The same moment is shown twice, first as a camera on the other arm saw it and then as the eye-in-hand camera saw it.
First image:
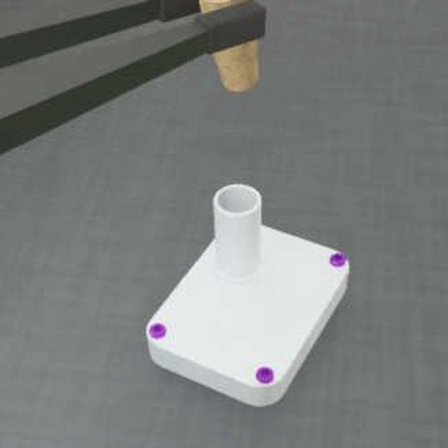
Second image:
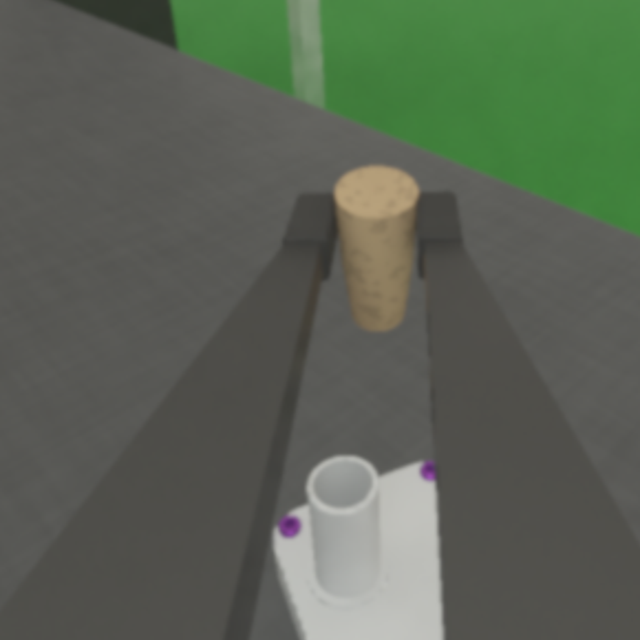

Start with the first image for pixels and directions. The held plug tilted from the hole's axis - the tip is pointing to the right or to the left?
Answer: Right
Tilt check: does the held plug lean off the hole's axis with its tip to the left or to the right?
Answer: Right
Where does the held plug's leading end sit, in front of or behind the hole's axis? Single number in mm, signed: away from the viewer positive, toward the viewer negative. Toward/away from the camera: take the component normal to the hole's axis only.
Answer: -10.8
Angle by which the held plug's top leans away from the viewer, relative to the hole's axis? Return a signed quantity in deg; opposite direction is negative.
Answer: -7.2
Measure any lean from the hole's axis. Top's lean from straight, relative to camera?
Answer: 7.2° toward the camera.
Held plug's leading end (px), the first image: [240, 79]
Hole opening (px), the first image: [237, 199]
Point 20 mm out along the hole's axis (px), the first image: [236, 152]
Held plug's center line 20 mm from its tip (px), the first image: [229, 19]
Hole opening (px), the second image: [343, 483]
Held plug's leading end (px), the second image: [378, 311]
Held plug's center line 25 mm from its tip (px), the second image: [376, 213]
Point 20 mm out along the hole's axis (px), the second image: [339, 420]
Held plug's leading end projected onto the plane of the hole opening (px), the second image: [383, 500]
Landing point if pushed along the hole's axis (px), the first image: [242, 220]
